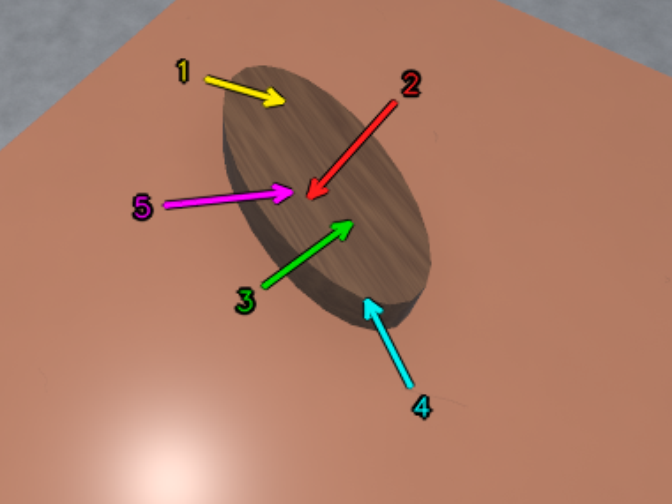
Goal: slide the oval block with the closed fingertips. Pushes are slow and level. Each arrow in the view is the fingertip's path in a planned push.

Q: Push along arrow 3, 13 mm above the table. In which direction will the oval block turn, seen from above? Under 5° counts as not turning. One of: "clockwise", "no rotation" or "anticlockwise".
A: anticlockwise

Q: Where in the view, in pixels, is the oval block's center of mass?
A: [315, 187]

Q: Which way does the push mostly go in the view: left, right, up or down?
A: right
